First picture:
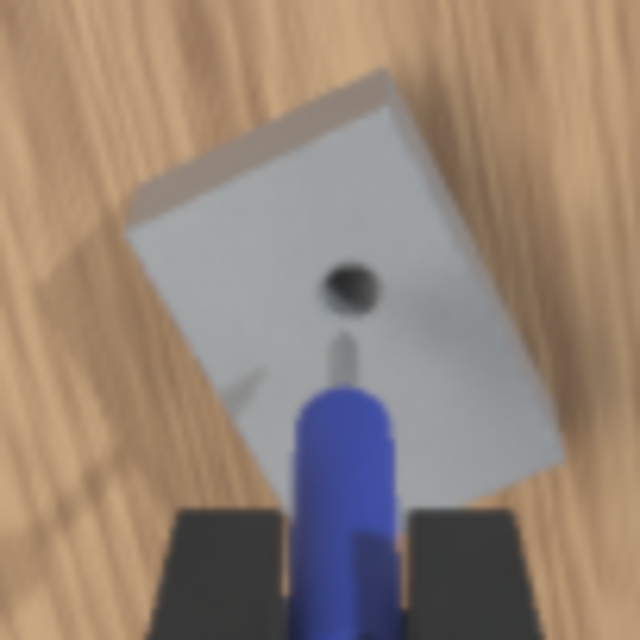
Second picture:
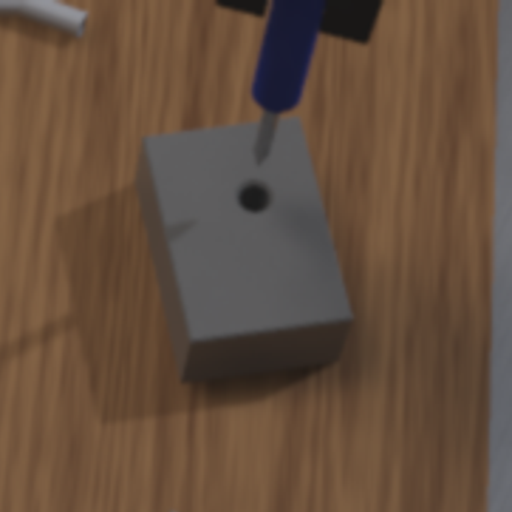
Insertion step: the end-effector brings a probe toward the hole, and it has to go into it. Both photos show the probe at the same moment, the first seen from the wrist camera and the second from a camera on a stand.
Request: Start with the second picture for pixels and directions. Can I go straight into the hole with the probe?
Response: Yes. It's lined up and straight, so push it straight in.
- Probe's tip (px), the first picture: (343, 331)
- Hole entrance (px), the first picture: (350, 294)
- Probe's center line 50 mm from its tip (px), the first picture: (344, 573)
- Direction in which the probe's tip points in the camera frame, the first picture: [0.00, -0.47, 0.88]
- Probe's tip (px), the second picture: (258, 165)
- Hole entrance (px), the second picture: (254, 196)
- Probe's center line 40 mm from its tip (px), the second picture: (290, 36)
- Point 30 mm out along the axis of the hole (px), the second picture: (277, 104)
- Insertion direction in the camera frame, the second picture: [-0.01, 0.38, 0.93]
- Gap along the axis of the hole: 10.3 mm
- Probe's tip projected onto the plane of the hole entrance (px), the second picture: (250, 195)
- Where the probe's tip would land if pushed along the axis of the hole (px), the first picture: (343, 294)
